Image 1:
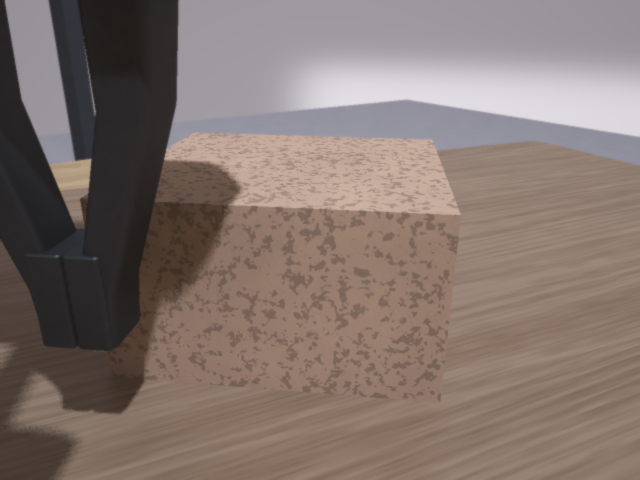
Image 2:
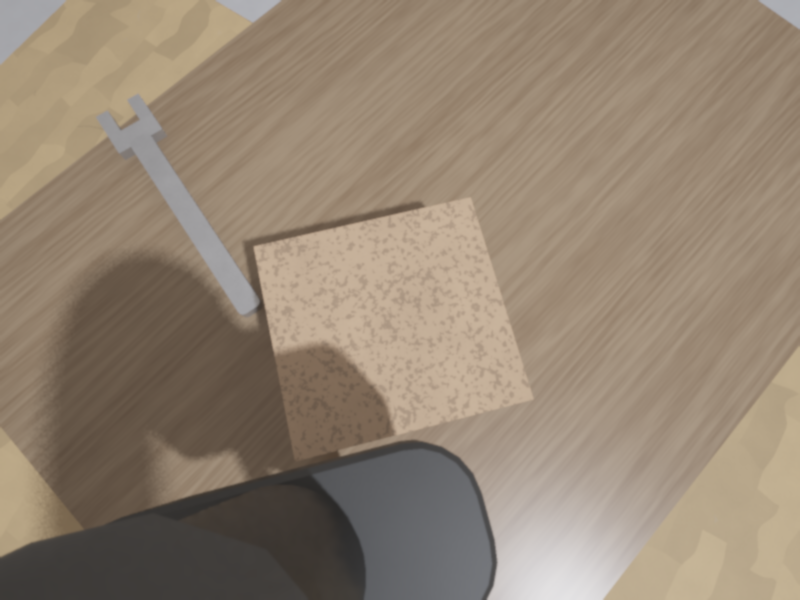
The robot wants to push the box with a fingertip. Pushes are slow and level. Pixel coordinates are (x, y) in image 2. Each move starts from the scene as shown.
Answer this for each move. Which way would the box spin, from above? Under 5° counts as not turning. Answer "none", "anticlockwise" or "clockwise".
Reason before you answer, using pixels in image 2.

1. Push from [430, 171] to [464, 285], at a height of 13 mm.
Center of mass: [389, 332]
Looking along the push, its line passes 56 mm left of the center of mass.
Pushing on the left turns it clockwise.
Answer: clockwise

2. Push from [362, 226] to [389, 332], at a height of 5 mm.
Center of mass: [389, 332]
Looking along the push, its line passes 1 mm left of the center of mass.
That leaves almost no lever to turn it.
Answer: none

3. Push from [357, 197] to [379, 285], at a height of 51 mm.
Center of mass: [389, 332]
Looking along the push, its line passes 1 mm left of the center of mass.
That leaves almost no lever to turn it.
Answer: none

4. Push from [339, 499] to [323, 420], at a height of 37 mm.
Center of mass: [389, 332]
Looking along the push, its line passes 48 mm left of the center of mass.
Pushing on the left turns it clockwise.
Answer: clockwise
